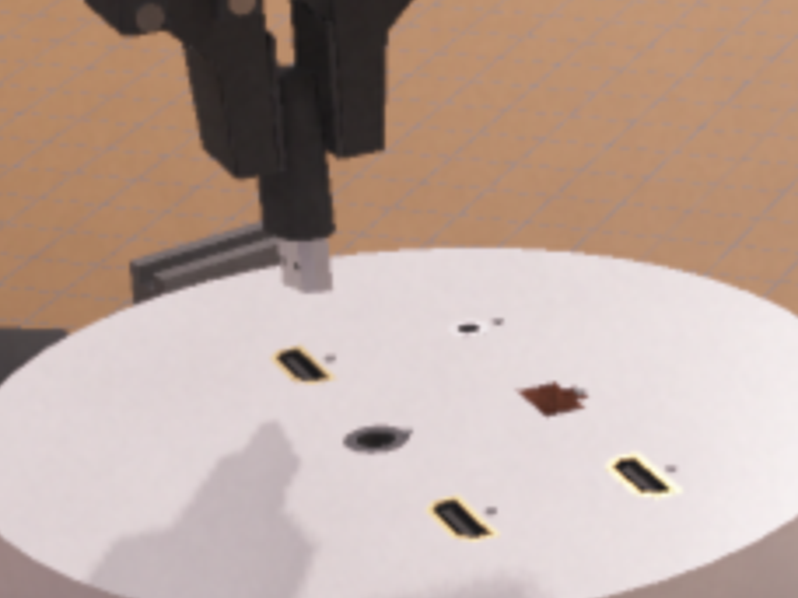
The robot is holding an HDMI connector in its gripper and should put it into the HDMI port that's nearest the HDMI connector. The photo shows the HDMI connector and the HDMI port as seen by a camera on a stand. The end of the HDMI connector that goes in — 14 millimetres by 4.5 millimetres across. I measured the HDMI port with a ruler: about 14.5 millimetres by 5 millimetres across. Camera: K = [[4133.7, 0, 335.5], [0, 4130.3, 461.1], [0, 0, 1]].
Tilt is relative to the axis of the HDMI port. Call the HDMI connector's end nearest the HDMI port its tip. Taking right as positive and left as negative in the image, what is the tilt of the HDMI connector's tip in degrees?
2.2°

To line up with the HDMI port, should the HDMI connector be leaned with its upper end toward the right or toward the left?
Its upper end should be leaned toward the right.

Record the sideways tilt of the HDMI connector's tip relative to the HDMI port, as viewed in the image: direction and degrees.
Right, 2.2°

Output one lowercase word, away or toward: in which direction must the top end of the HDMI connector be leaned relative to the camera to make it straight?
toward

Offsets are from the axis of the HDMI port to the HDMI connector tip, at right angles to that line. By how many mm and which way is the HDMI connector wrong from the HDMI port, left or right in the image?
2 mm right

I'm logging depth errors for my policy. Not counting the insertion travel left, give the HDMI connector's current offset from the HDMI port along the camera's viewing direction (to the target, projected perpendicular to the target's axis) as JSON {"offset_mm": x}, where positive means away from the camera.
{"offset_mm": -5}
